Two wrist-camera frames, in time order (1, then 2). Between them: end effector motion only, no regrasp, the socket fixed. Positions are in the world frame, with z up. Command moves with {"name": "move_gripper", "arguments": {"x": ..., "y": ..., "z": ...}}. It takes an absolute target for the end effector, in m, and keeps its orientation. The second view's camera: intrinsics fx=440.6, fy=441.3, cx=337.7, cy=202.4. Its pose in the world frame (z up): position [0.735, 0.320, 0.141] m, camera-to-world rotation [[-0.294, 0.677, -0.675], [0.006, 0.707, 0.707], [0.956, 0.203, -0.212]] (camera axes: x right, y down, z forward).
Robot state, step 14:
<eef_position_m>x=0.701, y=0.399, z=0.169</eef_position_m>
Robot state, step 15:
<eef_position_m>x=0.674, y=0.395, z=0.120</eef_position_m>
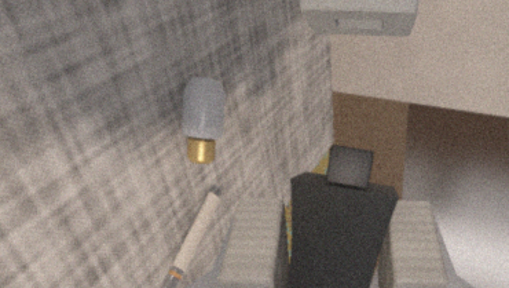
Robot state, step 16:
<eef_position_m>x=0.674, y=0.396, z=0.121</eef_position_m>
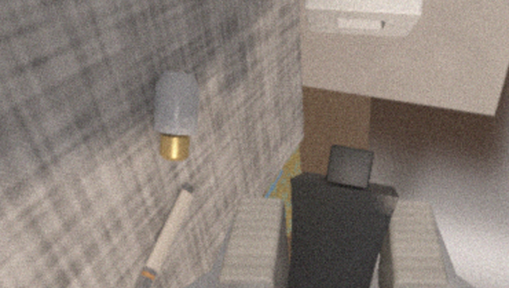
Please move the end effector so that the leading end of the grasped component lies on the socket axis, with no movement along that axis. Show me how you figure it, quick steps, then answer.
Now at x=0.674, y=0.396, z=0.121
Move by x=0.001, y=-0.001, z=0.000
x: 0.674 + 0.001 = 0.675
y: 0.396 - 0.001 = 0.395
z: 0.121 + 0.000 = 0.121
Answer: {"name": "move_gripper", "arguments": {"x": 0.675, "y": 0.395, "z": 0.121}}
